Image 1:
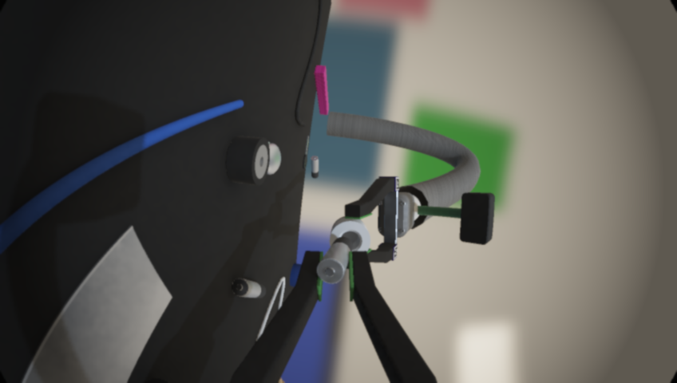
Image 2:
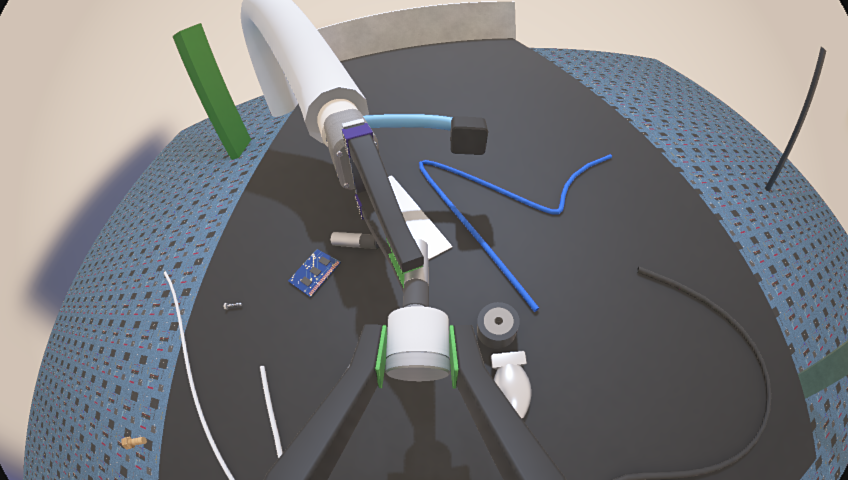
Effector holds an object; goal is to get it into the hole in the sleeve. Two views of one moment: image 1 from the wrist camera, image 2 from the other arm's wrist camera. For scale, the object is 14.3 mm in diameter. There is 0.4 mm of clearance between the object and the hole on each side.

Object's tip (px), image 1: (342, 246)
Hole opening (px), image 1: (350, 241)
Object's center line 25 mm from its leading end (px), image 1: (337, 256)
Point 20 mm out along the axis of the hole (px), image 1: (351, 248)
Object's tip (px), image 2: (415, 310)
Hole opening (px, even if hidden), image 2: (418, 319)
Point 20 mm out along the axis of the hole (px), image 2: (418, 286)
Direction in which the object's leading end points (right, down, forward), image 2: [-0.01, 0.68, -0.73]
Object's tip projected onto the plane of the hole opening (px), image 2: (415, 323)
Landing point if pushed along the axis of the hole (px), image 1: (342, 243)
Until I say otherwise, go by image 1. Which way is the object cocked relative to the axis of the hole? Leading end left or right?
Right
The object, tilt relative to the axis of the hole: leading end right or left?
Right
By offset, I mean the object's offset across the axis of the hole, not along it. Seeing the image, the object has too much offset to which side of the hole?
The left
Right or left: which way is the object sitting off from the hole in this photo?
left
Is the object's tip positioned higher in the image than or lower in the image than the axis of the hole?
Lower
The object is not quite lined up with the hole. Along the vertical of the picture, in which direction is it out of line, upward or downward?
Downward
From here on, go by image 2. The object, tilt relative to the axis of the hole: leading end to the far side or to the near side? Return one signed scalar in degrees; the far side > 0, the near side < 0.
-8
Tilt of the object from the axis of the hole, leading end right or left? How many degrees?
1° left
